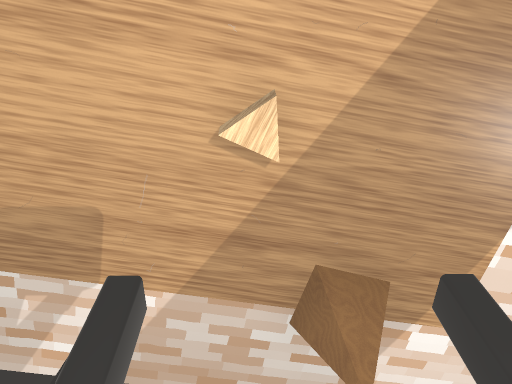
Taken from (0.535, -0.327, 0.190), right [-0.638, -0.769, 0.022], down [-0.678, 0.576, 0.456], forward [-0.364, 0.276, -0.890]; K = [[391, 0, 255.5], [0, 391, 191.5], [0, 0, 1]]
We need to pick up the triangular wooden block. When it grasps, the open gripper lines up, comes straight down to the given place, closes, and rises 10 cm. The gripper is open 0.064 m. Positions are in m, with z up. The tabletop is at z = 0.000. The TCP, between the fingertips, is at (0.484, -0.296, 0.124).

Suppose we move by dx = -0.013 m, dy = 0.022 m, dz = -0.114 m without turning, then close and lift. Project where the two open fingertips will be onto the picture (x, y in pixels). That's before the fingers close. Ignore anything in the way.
(186, 175) and (312, 175)

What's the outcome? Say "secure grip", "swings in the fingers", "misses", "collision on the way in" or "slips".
misses

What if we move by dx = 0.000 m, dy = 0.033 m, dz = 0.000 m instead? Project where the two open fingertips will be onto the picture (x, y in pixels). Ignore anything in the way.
(51, 361) and (315, 358)

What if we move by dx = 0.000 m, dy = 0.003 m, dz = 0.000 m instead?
(135, 300) and (422, 298)

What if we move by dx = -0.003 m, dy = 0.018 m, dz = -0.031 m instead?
(134, 259) and (343, 258)

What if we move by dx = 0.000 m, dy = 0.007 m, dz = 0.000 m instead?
(122, 309) and (406, 307)
